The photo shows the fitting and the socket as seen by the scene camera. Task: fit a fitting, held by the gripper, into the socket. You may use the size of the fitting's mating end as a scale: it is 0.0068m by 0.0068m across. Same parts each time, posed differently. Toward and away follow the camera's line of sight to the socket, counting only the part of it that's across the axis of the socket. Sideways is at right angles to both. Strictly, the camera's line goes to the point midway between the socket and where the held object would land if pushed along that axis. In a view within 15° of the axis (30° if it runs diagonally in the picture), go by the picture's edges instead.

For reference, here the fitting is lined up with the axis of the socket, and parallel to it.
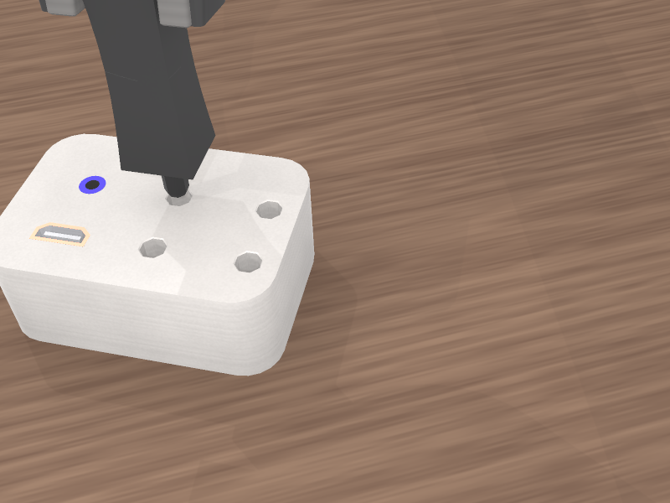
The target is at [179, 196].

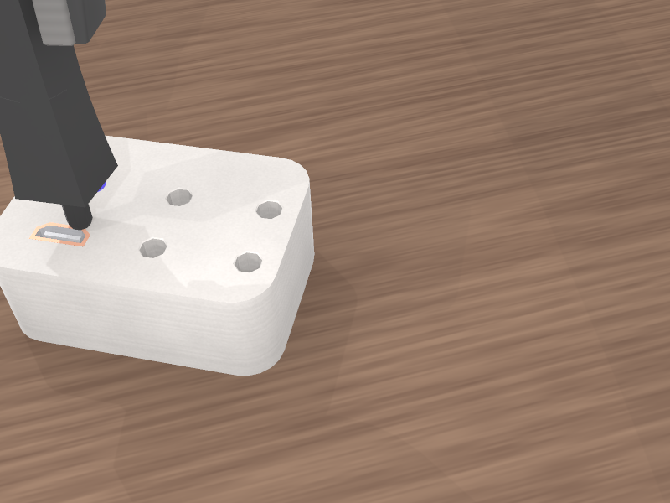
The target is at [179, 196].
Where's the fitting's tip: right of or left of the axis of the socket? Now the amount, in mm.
Left, 29.0 mm
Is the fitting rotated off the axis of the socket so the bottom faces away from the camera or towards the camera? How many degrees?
Towards, 6.4°
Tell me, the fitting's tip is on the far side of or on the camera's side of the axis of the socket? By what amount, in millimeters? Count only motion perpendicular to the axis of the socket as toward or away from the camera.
Camera's side, 2.0 mm
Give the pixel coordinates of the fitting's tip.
[81, 224]

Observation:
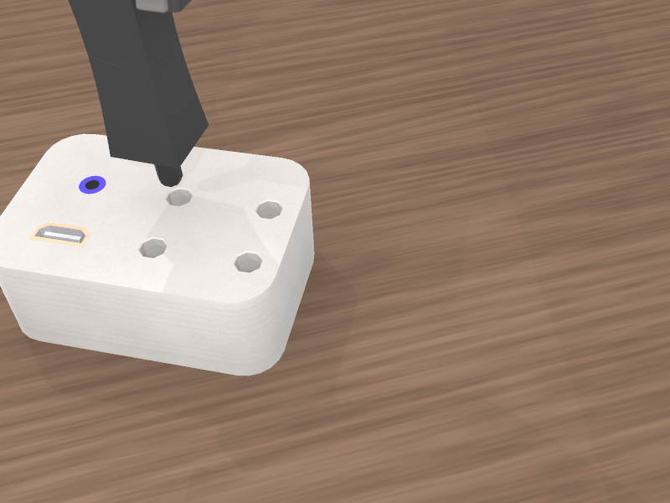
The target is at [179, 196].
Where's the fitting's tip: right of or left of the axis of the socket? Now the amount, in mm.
Left, 1.1 mm
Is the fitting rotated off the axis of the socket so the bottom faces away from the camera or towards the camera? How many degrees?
Towards, 1.4°
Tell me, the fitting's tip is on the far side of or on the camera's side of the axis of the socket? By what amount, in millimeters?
Far side, 1.1 mm
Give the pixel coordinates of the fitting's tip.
[171, 180]
